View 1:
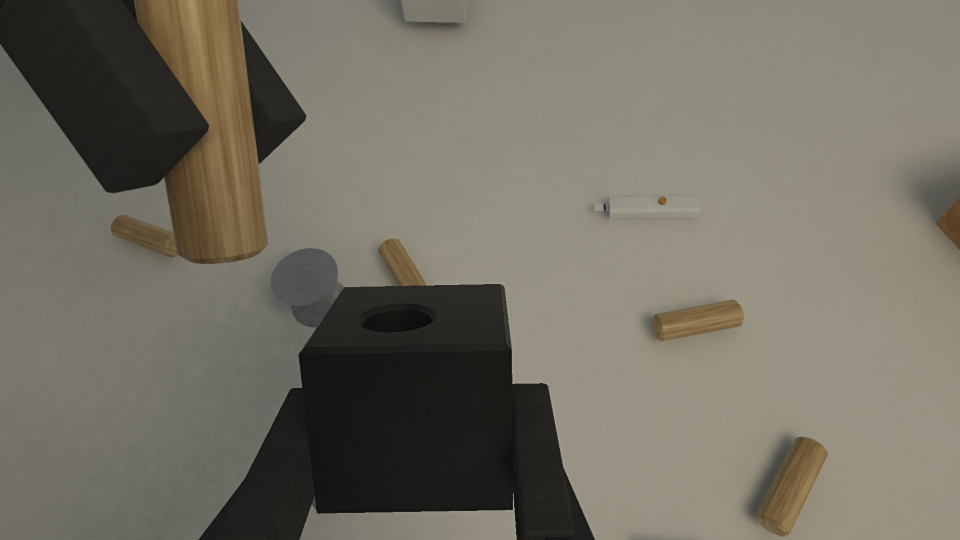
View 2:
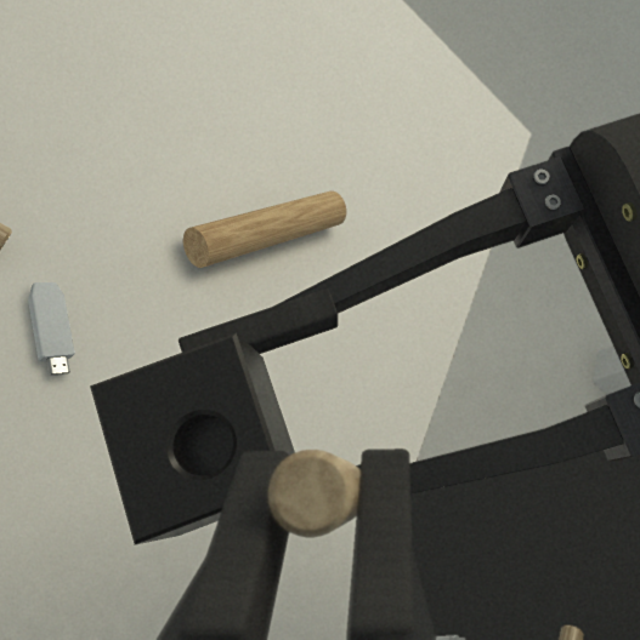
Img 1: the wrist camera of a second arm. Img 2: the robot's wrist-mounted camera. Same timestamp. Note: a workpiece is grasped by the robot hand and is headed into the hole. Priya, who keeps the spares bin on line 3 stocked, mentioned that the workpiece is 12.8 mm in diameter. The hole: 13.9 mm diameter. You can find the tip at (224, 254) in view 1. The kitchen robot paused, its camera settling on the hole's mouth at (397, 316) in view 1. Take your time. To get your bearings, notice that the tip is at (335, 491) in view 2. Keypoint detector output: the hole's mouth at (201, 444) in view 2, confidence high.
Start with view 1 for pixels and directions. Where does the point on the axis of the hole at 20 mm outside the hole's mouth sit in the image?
(390, 219)

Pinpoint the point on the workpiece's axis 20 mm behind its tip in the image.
(204, 117)

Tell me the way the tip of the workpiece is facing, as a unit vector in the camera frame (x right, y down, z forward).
[0.02, 0.96, 0.29]

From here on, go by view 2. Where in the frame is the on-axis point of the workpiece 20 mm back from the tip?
(324, 492)

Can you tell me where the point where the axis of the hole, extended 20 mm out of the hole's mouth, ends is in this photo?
(175, 438)

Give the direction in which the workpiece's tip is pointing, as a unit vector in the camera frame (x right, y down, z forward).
[0.01, 0.23, 0.97]

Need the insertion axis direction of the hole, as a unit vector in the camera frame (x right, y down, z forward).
[0.01, 0.23, 0.97]

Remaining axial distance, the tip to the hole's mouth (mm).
21.0 mm

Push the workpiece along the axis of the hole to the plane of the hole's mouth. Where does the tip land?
(344, 491)

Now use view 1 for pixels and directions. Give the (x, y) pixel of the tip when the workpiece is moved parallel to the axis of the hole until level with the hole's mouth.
(243, 380)

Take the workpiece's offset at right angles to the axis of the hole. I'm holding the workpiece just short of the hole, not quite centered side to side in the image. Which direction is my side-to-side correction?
Rightward.

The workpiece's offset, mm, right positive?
-27.6 mm

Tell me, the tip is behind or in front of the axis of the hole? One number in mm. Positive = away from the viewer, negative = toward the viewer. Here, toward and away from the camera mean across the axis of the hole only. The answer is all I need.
-20.4

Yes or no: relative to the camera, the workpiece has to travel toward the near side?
No
